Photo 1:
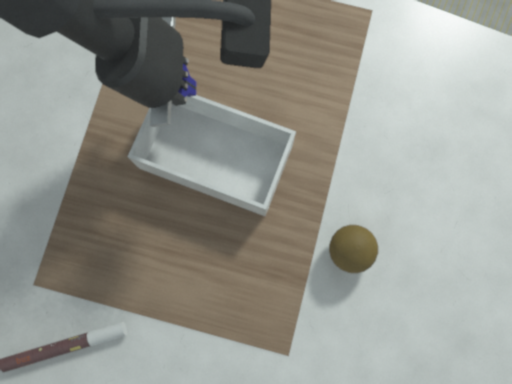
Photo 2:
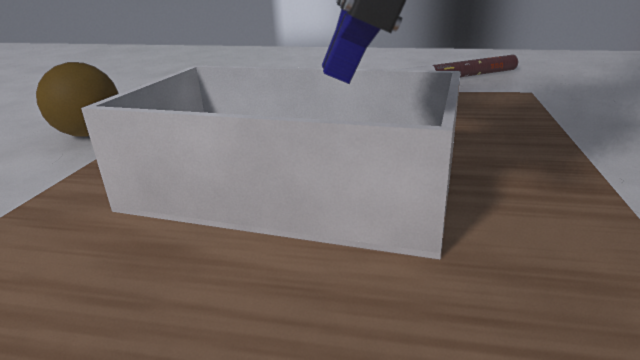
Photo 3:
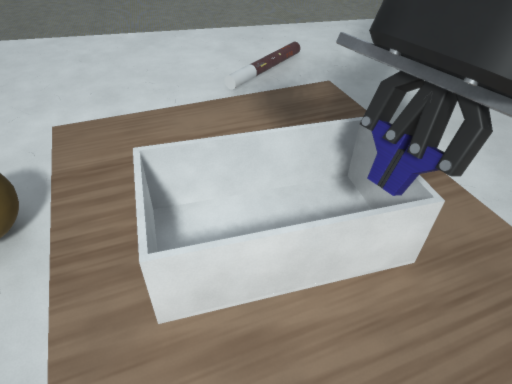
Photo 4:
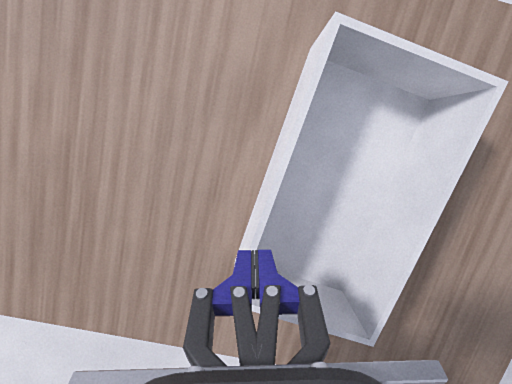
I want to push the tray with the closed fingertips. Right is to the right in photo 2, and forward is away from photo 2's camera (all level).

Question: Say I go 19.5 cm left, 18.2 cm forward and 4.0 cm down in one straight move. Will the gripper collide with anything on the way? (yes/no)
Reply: yes
